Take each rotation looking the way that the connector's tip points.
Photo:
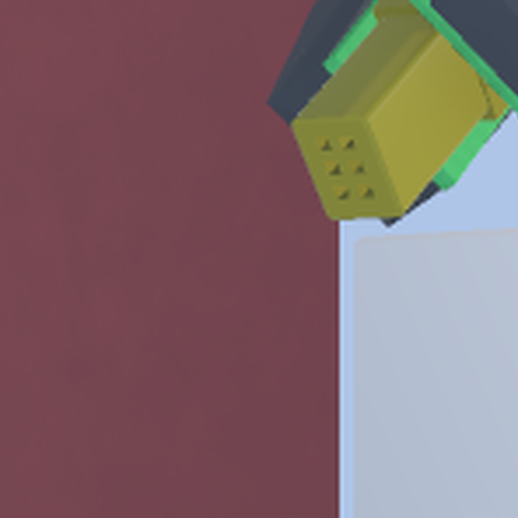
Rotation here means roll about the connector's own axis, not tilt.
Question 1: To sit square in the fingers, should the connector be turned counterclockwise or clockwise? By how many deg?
clockwise, 27 degrees
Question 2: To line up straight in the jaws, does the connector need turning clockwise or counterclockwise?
clockwise
